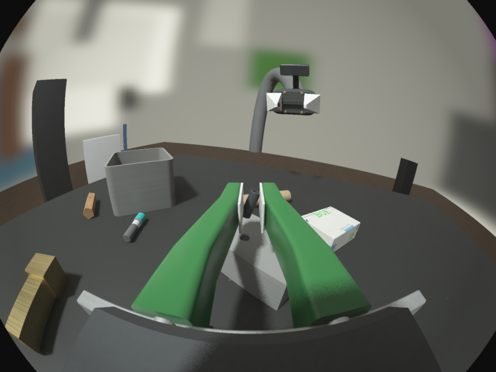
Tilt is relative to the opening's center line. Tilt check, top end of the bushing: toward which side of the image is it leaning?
Right

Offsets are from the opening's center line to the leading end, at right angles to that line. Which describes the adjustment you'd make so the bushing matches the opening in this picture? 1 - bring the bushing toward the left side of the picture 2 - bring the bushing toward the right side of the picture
2
